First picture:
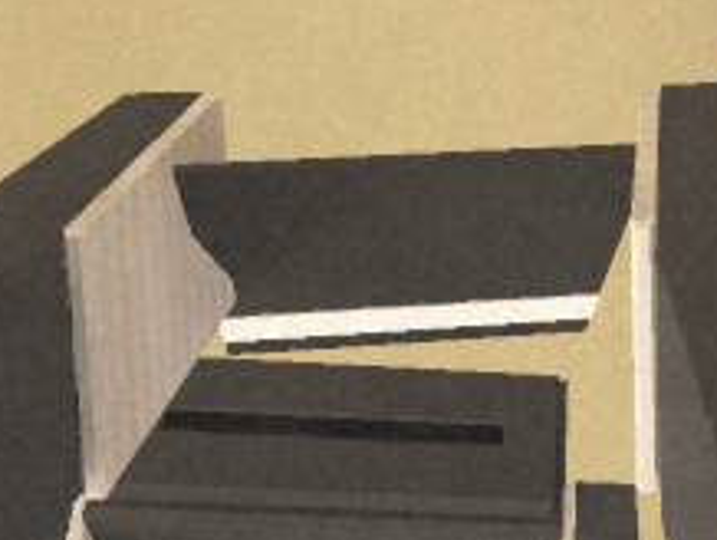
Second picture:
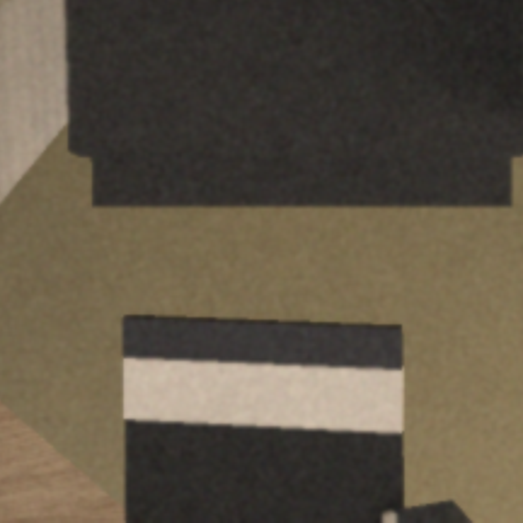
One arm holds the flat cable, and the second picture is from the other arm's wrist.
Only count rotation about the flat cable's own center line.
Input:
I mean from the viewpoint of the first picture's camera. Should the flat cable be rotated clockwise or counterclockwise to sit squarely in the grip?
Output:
Clockwise
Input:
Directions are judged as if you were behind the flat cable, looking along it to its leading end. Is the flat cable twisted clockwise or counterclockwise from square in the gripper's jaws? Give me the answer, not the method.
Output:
Counterclockwise
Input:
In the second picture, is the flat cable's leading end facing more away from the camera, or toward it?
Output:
Toward
